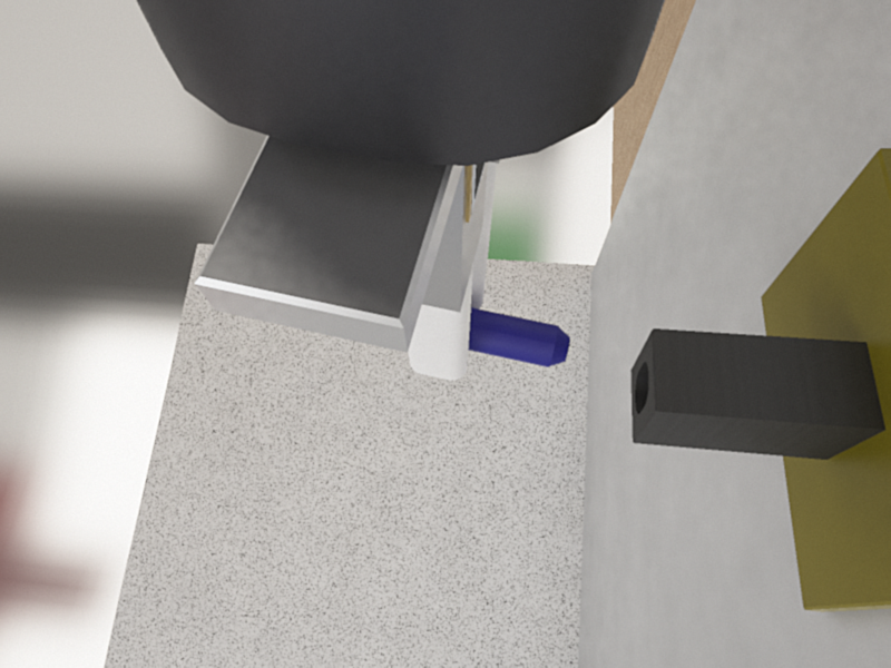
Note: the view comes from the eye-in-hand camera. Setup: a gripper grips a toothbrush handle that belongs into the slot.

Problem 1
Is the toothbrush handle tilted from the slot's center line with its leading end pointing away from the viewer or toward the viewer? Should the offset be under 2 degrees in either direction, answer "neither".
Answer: neither
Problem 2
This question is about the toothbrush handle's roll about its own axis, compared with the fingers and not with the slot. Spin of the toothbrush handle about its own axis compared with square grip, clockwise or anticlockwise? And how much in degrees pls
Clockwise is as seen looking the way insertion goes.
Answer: Clockwise, 21 degrees
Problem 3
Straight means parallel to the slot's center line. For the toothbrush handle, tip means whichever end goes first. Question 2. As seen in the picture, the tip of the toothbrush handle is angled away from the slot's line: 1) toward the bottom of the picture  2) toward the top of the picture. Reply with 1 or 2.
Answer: 1
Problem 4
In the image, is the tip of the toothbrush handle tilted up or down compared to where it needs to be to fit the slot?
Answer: down
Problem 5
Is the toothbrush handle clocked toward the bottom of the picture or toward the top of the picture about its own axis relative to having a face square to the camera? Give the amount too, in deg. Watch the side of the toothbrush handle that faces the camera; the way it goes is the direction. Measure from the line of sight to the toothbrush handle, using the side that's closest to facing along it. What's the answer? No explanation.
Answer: Up, 5 degrees
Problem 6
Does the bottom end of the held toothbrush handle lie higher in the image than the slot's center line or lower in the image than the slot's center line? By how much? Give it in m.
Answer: Higher, 0.0091 m
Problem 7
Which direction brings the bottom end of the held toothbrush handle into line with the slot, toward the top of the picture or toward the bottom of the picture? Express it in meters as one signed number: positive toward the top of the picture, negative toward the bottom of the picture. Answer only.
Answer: -0.0091
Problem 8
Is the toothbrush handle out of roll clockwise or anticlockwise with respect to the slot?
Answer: Clockwise
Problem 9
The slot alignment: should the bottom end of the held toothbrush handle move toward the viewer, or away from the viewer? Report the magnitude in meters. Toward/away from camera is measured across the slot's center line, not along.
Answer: Away, 0.0072 m
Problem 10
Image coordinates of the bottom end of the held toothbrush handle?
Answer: (566,349)
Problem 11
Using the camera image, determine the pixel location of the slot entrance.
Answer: (641,388)
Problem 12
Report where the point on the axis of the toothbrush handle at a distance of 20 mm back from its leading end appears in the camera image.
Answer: (494,334)
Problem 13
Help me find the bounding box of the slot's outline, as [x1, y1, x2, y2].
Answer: [634, 361, 648, 414]
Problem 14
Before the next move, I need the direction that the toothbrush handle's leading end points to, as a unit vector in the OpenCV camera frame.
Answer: [0.97, 0.21, -0.11]
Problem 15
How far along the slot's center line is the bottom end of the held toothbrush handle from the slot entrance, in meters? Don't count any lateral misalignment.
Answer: 0.0217 m
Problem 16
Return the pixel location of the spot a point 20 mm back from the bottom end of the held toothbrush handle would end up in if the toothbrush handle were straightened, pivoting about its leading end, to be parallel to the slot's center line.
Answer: (493,344)
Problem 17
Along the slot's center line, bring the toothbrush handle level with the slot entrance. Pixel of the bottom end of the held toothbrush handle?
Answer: (649,355)
